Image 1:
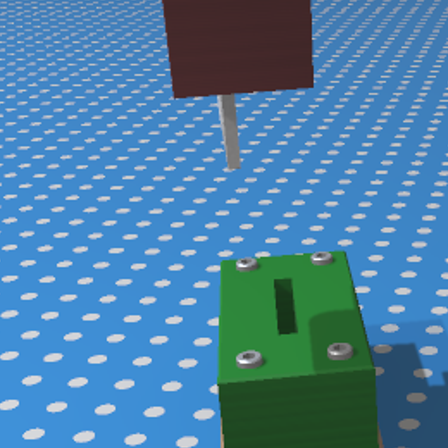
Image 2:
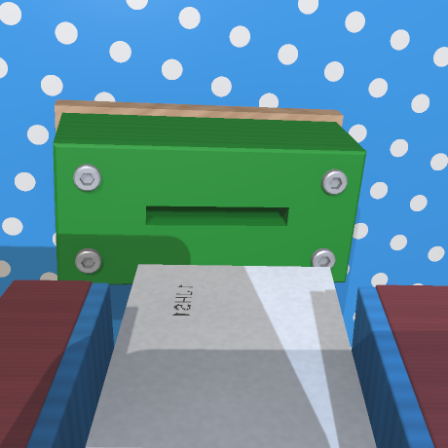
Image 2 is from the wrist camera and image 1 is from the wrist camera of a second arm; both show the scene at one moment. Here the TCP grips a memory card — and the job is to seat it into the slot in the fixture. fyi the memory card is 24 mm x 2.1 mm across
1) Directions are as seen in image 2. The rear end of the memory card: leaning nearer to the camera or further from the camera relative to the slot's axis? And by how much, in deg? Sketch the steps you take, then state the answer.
Leading end at (234, 272)
20 mm back along its center line: (232, 370)
If it were straight, that would be at (264, 369)
The difference has a component of 7.3 px nearer to the camera
At about 8.1 px/mm, that's 7.3 / 8.1 = 0.9 mm
Its rear end leans asin(0.9 / 20) = 3° that way, so its leading end points further from the camera
Final answer: Nearer, 3 degrees
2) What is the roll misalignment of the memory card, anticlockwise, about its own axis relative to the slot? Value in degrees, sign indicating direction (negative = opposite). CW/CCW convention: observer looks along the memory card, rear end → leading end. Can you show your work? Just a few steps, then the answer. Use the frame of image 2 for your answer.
Across its leading end, its midline runs from (139, 270) to (329, 273)
Matched to the slot, that would run from (138, 265) to (328, 278)
So it's rolled about 4° anticlockwise
Final answer: 4
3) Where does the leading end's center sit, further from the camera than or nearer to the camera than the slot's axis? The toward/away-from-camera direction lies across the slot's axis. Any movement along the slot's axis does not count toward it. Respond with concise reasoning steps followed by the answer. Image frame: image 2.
Image 2: leading end at (234, 272), slot at (218, 216)
Image 1: leading end at (229, 139), slot at (285, 304)
Let g be the gap along the axis, d the offset away from image 2's camera, and s the offset to the right in image 2
s ≈ -0.3 mm
In image 2 it looks 7.3 mm out along the axis: 0.43 g + 0.9 d = 7.3
In image 1 it looks 30.0 mm out along the axis: 0.91 g + 0.14 d + 0.39 s = 30.0
Solving: g = 34.4 mm, d = -8.3 mm
Final answer: Nearer
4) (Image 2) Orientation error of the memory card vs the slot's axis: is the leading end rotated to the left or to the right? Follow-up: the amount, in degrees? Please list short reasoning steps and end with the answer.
Leading end at (234, 272)
20 mm back along its center line: (232, 370)
If it were straight, that would be at (264, 369)
The difference has a component of 30.5 px to the left
At about 10.1 px/mm, that's 30.5 / 10.1 = 3.0 mm
Its rear end leans asin(3.0 / 20) = 9° that way, so its leading end points to the right
Final answer: Right, 9 degrees
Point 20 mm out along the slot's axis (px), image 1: (277, 207)
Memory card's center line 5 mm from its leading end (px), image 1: (227, 113)
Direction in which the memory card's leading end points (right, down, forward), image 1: [-0.01, 0.86, 0.52]
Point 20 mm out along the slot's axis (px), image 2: (235, 270)
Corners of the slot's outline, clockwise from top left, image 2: (146, 205), (289, 207), (287, 225), (145, 225)
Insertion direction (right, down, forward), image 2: [-0.16, -0.40, 0.90]
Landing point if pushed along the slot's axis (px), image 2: (204, 175)
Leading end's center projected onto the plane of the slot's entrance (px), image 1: (245, 315)
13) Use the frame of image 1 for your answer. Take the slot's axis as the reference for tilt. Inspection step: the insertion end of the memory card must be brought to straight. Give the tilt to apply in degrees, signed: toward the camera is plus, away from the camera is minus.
9°
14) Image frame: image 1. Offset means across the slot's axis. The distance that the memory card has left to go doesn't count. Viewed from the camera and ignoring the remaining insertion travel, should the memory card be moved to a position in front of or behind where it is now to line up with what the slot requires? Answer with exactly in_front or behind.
behind
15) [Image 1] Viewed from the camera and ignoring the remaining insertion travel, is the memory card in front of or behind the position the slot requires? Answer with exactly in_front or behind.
in_front
